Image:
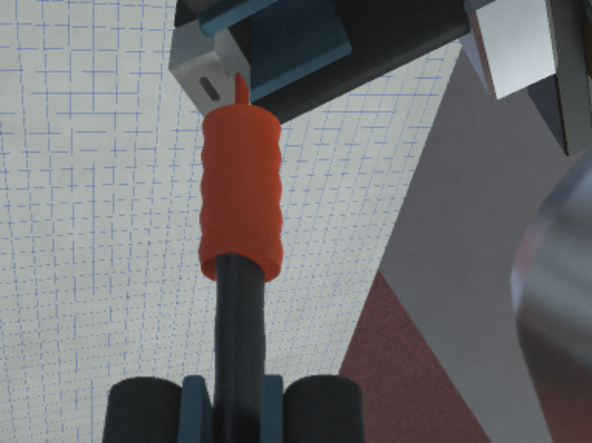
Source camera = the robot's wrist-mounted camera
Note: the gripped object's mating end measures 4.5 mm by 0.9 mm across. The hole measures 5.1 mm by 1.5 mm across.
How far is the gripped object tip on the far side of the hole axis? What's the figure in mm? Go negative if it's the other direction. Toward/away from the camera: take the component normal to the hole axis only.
-2.6
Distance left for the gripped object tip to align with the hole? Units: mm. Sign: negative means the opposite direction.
4.9
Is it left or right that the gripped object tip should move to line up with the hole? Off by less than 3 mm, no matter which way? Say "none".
Left
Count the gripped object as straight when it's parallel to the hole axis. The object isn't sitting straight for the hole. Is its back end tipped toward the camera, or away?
Away
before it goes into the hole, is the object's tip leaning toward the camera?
yes
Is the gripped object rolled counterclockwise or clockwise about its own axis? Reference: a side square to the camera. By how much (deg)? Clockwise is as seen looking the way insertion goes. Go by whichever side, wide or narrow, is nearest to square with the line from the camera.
Counterclockwise, 21°
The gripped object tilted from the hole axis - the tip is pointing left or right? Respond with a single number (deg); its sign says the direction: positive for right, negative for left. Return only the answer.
-2
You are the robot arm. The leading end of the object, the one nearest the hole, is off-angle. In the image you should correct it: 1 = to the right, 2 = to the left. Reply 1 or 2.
1
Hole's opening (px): (209, 89)
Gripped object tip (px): (241, 81)
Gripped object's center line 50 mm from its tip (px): (240, 398)
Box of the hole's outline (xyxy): [199, 77, 220, 101]
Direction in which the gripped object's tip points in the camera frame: [-0.02, -0.93, 0.36]
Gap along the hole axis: 0.5 mm
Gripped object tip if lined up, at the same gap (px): (209, 91)
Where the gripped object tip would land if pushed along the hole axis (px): (242, 79)
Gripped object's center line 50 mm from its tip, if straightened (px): (229, 372)
